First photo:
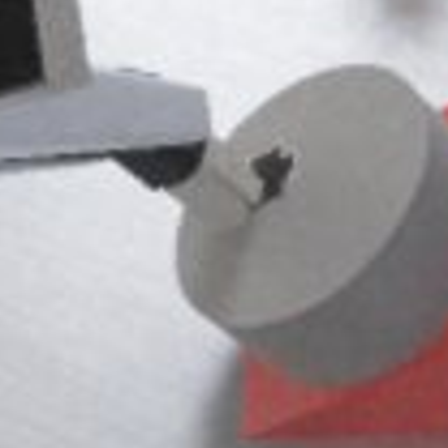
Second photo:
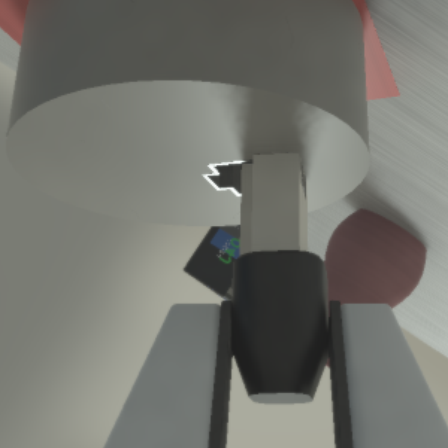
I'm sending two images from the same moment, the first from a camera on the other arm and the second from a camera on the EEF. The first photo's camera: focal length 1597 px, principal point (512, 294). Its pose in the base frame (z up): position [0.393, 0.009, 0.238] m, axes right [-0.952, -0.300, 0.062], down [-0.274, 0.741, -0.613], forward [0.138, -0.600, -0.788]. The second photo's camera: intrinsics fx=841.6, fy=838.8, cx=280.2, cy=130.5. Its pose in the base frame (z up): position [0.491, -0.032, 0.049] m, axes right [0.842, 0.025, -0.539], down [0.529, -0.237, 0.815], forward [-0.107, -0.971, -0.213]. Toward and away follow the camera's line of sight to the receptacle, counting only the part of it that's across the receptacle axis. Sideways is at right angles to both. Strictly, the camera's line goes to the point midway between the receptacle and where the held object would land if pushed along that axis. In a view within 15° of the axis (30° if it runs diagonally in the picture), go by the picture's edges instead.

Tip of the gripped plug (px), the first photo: (236, 202)
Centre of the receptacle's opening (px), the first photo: (265, 177)
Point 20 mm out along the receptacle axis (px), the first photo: (189, 111)
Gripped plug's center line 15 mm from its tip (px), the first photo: (179, 154)
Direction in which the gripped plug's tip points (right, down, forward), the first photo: [0.51, 0.49, 0.70]
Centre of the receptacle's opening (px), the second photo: (248, 178)
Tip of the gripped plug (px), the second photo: (281, 167)
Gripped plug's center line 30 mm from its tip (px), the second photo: (281, 374)
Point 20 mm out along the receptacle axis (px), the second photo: (245, 306)
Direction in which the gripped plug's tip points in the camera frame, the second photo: [0.00, -0.90, 0.44]
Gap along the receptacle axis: 0.1 mm
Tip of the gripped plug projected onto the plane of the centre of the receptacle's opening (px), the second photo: (281, 166)
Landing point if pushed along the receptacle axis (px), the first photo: (236, 202)
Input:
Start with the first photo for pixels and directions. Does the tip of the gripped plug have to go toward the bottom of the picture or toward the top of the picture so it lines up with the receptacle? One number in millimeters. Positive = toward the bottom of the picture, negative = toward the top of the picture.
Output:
-6.5
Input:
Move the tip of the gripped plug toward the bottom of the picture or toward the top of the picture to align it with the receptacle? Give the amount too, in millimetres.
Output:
Up, 6.5 mm
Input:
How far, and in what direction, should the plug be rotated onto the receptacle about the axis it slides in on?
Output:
9 degrees counterclockwise
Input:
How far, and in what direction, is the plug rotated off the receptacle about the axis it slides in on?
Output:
9 degrees clockwise
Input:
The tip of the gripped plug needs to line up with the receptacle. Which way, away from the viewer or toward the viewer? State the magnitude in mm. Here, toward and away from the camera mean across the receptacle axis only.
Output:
Toward, 1.4 mm
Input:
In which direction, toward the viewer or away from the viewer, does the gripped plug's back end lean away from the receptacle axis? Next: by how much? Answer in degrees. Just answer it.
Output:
0 degrees
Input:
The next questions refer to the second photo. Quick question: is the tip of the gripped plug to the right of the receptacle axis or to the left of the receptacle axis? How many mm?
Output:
Right, 4.9 mm
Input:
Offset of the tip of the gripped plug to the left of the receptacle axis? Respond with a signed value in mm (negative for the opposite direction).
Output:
-4.9
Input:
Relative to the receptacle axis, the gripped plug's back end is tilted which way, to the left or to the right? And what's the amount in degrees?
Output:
0 degrees
